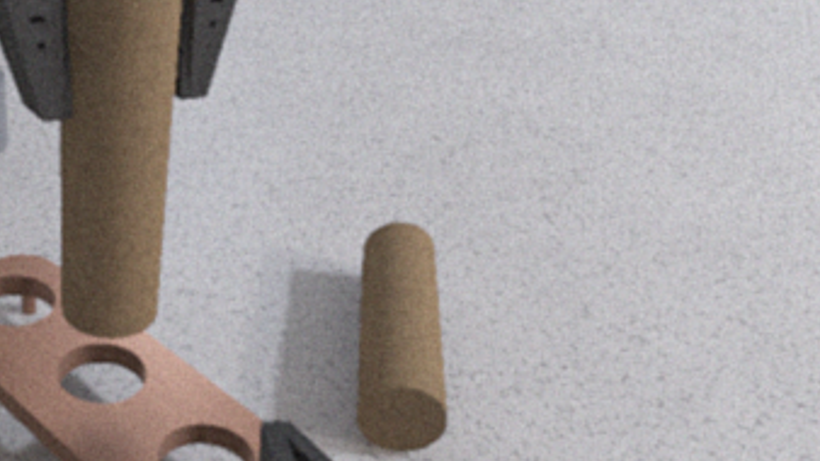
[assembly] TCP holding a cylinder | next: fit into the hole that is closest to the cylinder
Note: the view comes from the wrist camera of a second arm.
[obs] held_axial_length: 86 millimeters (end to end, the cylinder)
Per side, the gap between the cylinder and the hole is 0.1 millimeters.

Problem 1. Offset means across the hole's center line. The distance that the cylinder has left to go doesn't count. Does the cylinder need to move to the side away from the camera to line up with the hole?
Yes

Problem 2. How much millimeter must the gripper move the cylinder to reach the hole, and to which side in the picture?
1.6 mm to the left

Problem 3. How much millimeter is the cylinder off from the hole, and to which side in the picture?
1.6 mm to the right
